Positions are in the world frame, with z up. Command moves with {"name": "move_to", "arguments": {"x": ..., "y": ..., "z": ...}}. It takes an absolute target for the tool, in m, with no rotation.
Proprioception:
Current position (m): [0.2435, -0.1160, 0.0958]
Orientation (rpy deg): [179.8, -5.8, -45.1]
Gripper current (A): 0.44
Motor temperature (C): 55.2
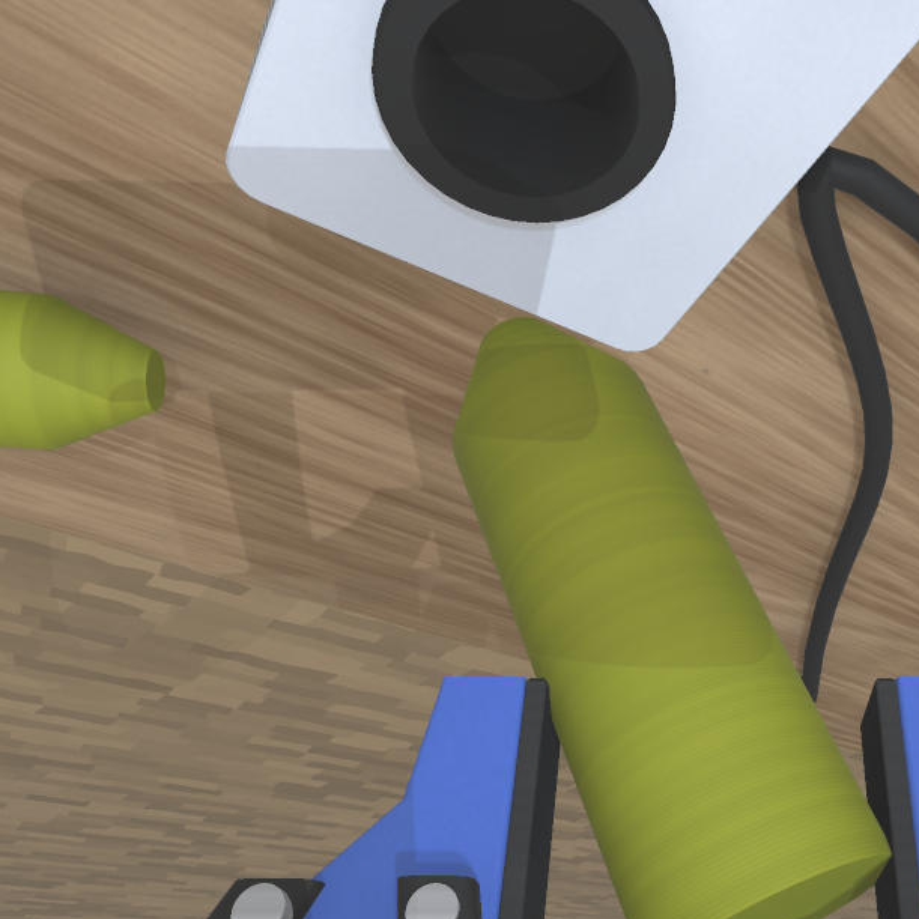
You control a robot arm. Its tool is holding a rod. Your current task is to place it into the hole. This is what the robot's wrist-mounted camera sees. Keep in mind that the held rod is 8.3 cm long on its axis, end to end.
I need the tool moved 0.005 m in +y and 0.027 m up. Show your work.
Now at [0.2435, -0.1160, 0.0958]
Move by [0.0000, 0.0050, 0.0270]
x: 0.2435 + 0.0000 = 0.2435
y: -0.1160 + 0.0050 = -0.1110
z: 0.0958 + 0.0270 = 0.1228
So: {"name": "move_to", "arguments": {"x": 0.2435, "y": -0.1110, "z": 0.1228}}
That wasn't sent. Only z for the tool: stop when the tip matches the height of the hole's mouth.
{"name": "move_to", "arguments": {"x": 0.2435, "y": -0.1160, "z": 0.0864}}
